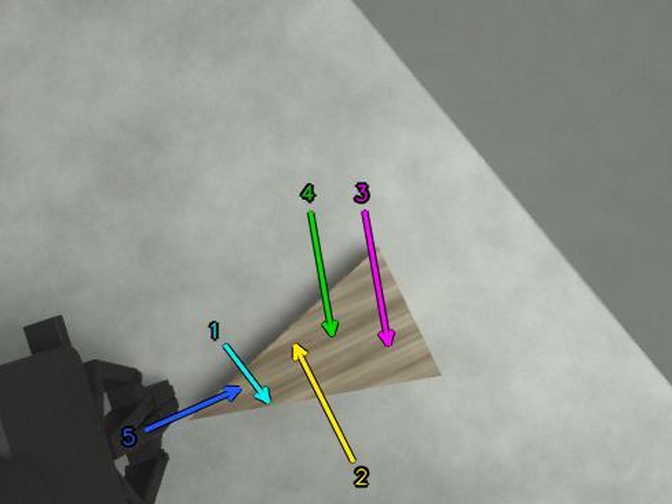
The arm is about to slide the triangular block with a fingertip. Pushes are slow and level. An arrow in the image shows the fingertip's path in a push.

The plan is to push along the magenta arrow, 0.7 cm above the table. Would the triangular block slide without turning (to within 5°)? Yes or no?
No
